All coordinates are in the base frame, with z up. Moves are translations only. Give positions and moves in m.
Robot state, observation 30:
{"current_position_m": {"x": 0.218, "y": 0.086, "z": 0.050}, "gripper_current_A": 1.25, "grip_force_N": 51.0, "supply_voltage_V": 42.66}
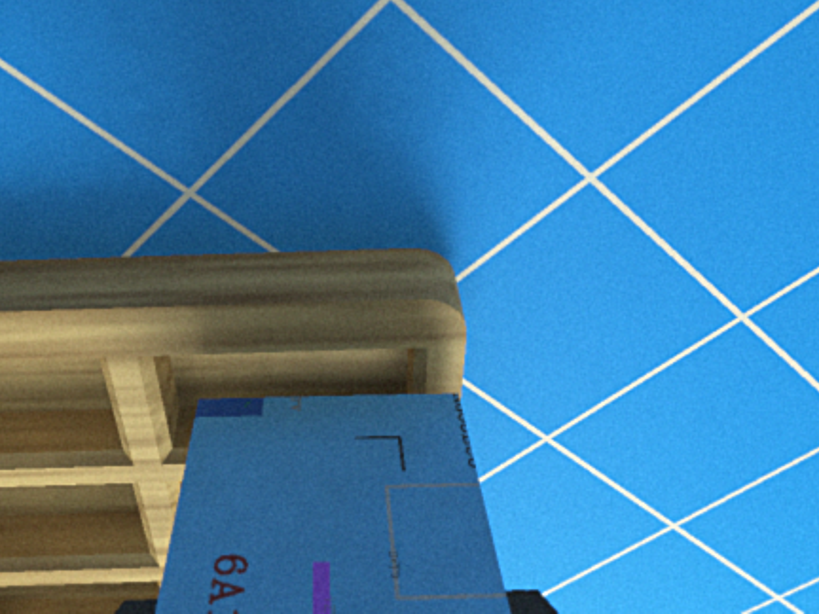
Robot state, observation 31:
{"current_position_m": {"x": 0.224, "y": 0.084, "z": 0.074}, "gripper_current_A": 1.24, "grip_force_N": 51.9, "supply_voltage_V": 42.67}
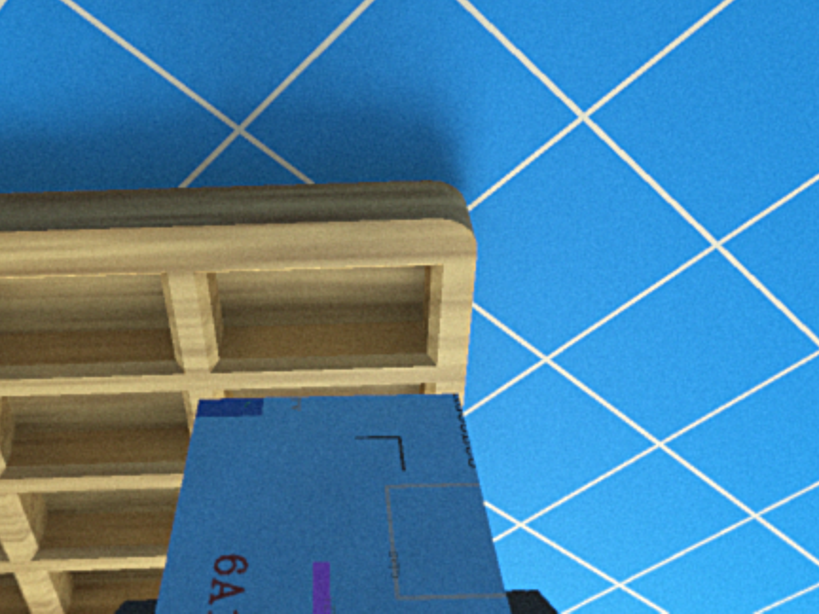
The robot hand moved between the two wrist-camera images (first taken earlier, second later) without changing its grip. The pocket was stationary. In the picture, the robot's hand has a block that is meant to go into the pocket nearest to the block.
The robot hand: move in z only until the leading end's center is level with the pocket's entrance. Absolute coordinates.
{"x": 0.224, "y": 0.084, "z": 0.045}
